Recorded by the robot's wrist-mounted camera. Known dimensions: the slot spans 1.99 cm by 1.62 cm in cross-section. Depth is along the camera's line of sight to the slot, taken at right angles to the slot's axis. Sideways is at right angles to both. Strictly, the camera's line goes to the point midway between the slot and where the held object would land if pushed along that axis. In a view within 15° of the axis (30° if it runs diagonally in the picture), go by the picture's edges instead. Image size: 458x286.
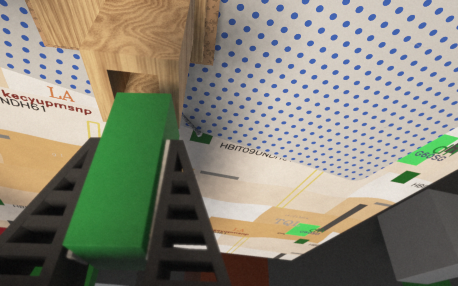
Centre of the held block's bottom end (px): (151, 115)
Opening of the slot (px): (136, 94)
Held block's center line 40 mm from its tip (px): (117, 254)
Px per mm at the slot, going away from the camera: 2.0
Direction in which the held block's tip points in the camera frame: [0.02, -0.80, 0.60]
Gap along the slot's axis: 15.7 mm
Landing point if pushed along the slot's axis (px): (159, 80)
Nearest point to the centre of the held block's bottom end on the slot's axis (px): (126, 129)
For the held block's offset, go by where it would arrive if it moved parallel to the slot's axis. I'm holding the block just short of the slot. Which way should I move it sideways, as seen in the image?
Left.
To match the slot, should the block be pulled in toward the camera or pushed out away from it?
Pushed out
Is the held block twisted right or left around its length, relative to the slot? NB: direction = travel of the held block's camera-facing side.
Left
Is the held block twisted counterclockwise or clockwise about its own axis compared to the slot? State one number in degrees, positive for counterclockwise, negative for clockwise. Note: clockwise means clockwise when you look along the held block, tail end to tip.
+7
